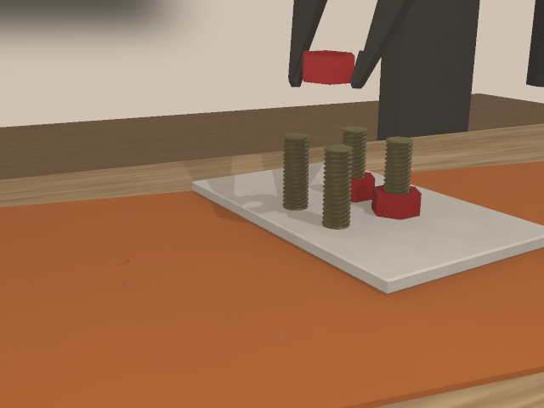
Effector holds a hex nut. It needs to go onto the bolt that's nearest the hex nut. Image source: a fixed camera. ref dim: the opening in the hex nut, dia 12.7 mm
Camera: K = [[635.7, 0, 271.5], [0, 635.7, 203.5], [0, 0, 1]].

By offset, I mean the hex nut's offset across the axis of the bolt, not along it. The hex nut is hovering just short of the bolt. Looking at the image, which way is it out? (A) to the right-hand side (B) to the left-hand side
B
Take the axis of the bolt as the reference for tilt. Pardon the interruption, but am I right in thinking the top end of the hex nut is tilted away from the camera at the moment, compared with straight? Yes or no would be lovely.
No
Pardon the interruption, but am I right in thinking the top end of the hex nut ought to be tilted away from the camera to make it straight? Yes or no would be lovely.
Yes
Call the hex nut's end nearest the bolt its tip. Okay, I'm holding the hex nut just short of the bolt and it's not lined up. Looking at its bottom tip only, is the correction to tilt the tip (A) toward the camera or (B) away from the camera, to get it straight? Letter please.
A
